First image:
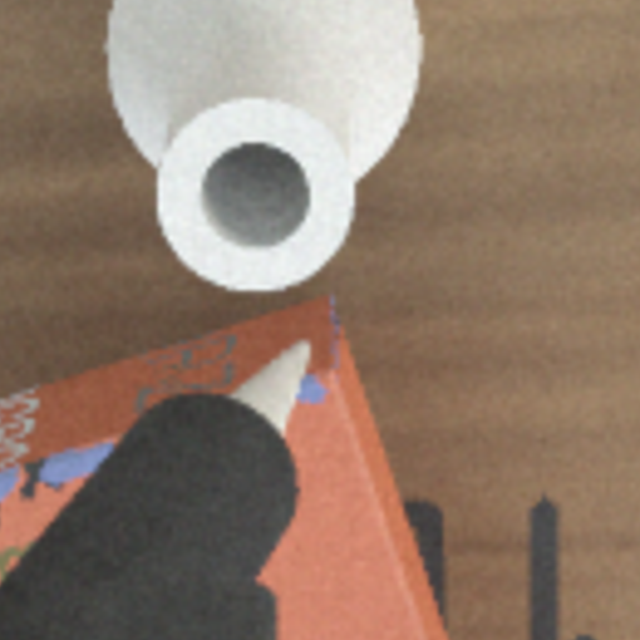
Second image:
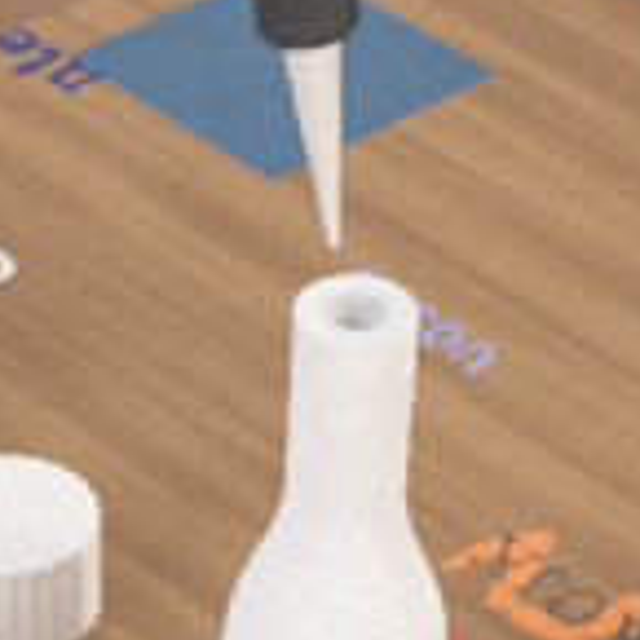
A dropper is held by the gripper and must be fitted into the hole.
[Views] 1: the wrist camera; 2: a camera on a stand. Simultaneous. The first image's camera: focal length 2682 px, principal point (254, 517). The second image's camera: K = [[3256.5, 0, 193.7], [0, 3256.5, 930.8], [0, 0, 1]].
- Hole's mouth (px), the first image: (255, 196)
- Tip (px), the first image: (302, 350)
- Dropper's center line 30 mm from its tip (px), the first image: (157, 549)
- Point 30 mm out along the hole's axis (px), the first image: (246, 353)
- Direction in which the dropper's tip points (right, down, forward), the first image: [0.24, -0.37, 0.90]
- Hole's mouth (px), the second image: (356, 311)
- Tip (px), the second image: (334, 244)
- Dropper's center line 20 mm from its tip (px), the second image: (310, 33)
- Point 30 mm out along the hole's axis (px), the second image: (374, 28)
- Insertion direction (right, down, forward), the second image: [-0.02, 0.70, 0.71]
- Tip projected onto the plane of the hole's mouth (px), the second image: (328, 347)
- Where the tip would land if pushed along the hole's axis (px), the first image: (301, 292)

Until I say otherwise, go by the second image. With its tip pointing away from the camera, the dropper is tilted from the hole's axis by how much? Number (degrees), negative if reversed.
-9

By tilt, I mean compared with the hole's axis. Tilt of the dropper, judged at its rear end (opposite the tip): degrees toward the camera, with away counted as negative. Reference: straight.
-9°

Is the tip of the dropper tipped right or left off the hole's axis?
Right

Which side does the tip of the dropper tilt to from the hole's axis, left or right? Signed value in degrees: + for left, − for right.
-9

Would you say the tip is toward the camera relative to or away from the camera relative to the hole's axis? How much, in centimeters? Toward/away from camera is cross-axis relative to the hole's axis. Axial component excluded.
Toward, 0.62 cm

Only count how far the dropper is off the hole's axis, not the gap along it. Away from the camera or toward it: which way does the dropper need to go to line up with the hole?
away
